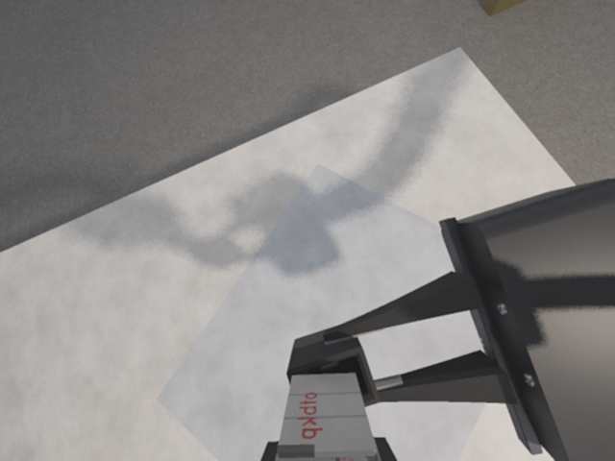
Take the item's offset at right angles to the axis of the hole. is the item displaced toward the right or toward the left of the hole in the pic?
toward the left

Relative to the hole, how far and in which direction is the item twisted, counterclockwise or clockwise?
It's twisted 15° clockwise.

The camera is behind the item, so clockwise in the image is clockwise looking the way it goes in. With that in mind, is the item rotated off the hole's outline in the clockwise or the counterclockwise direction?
It's rotated off in the clockwise direction.

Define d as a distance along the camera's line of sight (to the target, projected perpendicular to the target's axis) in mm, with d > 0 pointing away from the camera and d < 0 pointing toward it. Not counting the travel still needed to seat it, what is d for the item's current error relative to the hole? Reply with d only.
1.8

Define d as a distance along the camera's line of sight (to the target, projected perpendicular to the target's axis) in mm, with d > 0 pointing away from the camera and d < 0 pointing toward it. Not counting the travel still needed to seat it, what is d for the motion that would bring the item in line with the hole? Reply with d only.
-1.8

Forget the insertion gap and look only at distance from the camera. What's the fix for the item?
Move it toward the camera.
